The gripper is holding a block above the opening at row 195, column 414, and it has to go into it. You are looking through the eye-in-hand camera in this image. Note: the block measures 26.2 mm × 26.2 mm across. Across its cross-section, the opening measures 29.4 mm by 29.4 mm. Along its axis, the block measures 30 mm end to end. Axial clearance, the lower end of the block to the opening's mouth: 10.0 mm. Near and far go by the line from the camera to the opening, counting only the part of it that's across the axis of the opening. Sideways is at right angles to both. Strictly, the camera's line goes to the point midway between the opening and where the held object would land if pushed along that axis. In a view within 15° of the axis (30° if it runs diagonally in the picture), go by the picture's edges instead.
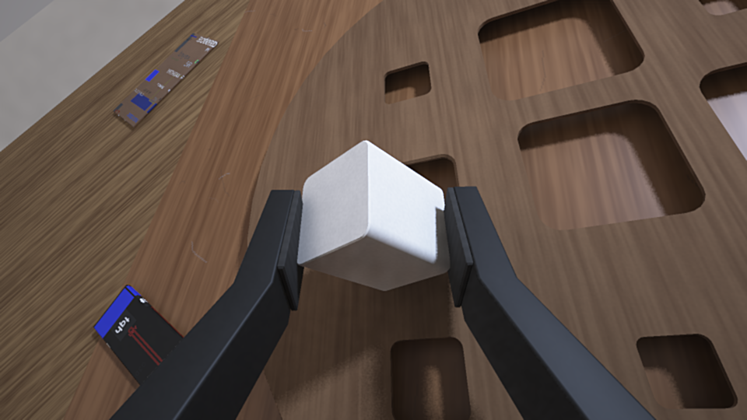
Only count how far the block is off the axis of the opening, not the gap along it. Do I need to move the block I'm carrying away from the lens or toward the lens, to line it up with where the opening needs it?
I need to move it away from the lens.
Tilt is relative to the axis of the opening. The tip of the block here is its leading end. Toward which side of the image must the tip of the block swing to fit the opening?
Left
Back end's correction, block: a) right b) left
a
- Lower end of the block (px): (410, 239)
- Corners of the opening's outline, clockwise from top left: (374, 170), (452, 153), (462, 227), (375, 240)
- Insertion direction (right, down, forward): [0.34, 0.48, 0.81]
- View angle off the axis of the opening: 33 deg
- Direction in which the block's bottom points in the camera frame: [0.69, 0.36, 0.62]
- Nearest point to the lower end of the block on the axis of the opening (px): (406, 180)
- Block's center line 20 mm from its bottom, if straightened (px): (389, 208)
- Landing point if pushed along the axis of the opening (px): (418, 252)
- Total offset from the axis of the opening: 21.0 mm
